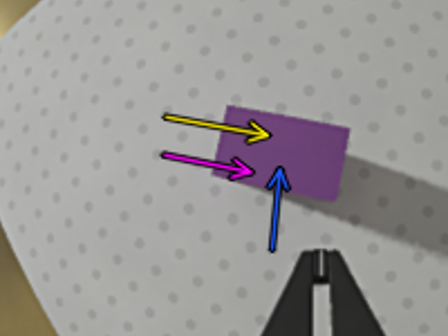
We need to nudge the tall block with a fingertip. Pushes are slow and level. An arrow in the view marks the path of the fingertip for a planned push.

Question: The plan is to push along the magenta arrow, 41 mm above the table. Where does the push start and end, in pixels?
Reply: From (164, 154) to (250, 172)

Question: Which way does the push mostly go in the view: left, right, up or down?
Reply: right

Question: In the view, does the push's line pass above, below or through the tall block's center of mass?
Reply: Below it

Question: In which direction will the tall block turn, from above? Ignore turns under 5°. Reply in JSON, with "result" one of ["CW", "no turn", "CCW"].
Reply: {"result": "CCW"}
